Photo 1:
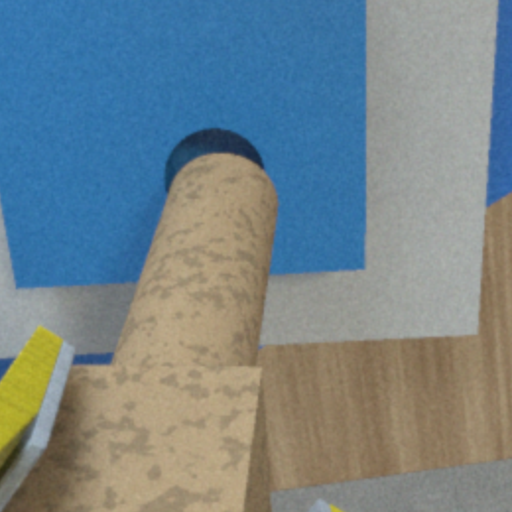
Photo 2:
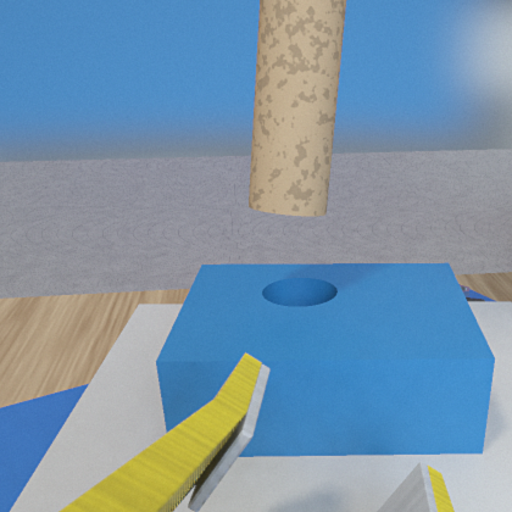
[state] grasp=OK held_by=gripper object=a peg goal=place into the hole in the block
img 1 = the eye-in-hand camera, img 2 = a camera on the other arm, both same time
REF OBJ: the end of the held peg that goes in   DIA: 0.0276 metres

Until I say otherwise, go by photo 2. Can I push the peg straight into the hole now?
Not yet. Tilt the peg's back end 7° to the left and 9° toward the viewer, pivoting on its leading end. Shift the peg 3.5 mm to the right and 3.4 mm away from the viewer. Then slide it straight in.
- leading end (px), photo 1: (223, 203)
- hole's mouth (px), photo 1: (214, 178)
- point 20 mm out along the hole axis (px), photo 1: (212, 201)
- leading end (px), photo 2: (287, 210)
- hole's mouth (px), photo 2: (299, 291)
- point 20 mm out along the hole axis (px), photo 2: (298, 241)
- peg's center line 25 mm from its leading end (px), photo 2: (293, 135)
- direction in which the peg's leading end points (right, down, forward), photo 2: [-0.11, 0.94, 0.33]
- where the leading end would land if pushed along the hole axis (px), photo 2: (290, 295)
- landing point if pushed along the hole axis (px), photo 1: (225, 165)
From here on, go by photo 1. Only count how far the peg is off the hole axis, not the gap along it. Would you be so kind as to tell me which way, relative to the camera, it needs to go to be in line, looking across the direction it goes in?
Away from the camera
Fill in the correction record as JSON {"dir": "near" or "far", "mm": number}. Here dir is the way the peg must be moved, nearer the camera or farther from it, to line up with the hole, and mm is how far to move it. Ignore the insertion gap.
{"dir": "far", "mm": 4.0}
